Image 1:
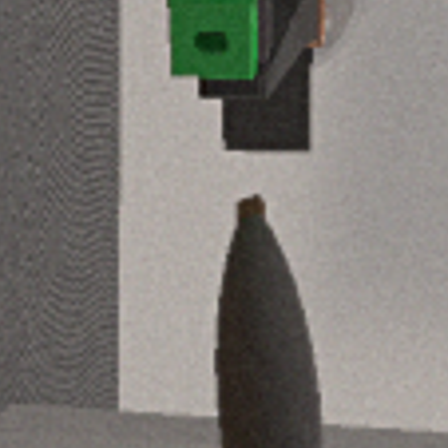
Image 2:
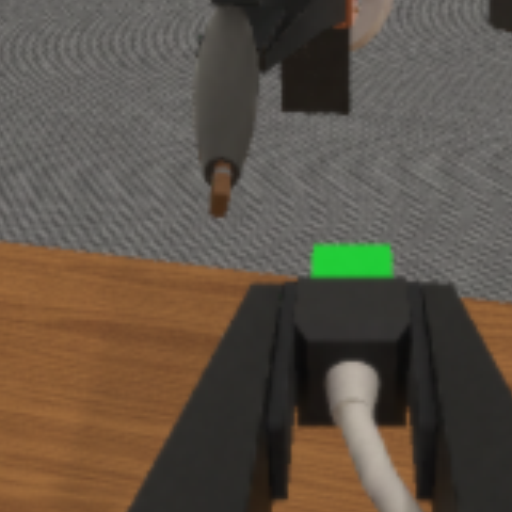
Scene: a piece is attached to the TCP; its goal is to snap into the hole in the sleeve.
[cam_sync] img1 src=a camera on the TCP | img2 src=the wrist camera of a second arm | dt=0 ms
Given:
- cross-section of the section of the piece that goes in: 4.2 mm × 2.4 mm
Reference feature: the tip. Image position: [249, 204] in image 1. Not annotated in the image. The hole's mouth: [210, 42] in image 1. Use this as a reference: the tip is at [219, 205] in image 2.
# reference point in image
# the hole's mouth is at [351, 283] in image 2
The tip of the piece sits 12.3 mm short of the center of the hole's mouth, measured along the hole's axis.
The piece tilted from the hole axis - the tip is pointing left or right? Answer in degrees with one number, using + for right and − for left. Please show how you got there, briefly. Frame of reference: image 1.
Tip at [249, 204]
50 mm back along its center line: [269, 408]
If it were straight, that would be at [222, 380]
The difference has a component of 52.8 px right
At about 8.81 px/mm, that's 52.8 / 8.81 = 6.0 mm
Its rear end leans asin(6.0 / 50) = 7° that way, so its tip points left
Final answer: -7
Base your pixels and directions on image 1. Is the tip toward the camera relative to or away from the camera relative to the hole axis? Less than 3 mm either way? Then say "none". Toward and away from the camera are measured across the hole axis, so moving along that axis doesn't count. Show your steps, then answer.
Image 1: tip at [249, 204], hole at [210, 42]
Image 2: tip at [219, 205], hole at [351, 283]
Let g be the gap along the axis, d the offset away from image 1's camera, and s the offset to the right in image 1
s ≈ 10.4 mm
In image 1 it looks 18.8 mm out along the axis: 0.28 g + 0.95 d - 0.09 s = 18.8
In image 2 it looks 11.3 mm out along the axis: 0.48 g - 0.21 d + 0.85 s = 11.3
Solving: g = 12.6 mm, d = 17.1 mm
Final answer: Away
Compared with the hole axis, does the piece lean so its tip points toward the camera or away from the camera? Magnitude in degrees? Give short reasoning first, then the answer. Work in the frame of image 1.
If it were straight, the piece would be seen about 23° from end-on
It's seen about 27° from end-on
Its rear end leans 27 - 23 = 4° away from the camera, so its tip points toward the camera
Final answer: 4 degrees toward
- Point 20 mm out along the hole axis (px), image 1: [197, 86]
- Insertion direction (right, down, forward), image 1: [0.03, -0.61, 0.79]
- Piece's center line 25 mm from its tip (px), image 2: [223, 128]
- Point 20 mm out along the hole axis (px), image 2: [351, 221]
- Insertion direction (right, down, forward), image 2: [0.00, 0.54, -0.84]
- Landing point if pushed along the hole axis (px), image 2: [209, 243]
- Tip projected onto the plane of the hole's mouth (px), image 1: [254, 172]
